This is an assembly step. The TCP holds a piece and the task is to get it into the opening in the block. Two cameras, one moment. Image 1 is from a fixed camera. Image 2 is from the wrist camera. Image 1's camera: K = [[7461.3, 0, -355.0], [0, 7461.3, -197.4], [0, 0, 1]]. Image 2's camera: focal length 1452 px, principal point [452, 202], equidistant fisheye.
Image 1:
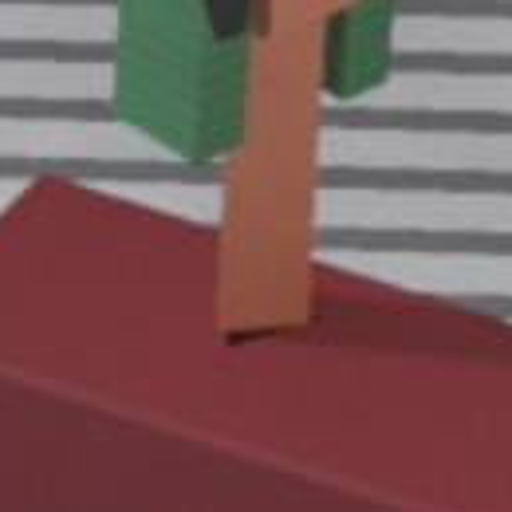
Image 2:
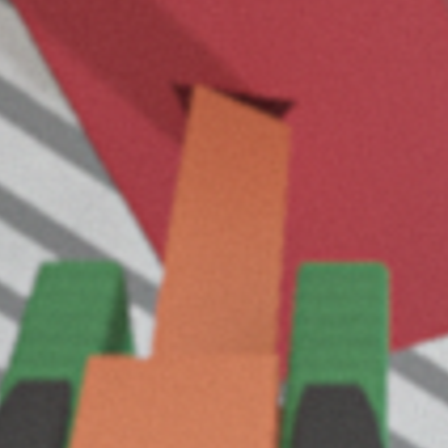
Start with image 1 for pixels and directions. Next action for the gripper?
Roll the piece 20° counterclockwise, as seen from its rear end. Then slide it straight in.
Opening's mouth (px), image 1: [258, 316]
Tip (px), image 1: [255, 312]
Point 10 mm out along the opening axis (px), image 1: [265, 215]
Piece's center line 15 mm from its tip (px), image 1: [263, 162]
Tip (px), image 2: [230, 128]
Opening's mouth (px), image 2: [229, 123]
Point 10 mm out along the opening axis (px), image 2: [215, 201]
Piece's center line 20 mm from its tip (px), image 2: [207, 298]
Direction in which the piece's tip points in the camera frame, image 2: [-0.05, -0.59, 0.81]
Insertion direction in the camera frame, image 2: [-0.02, -0.59, 0.81]
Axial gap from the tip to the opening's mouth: 0.3 mm
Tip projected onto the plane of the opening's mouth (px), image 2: [230, 126]
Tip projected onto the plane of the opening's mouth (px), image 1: [255, 315]
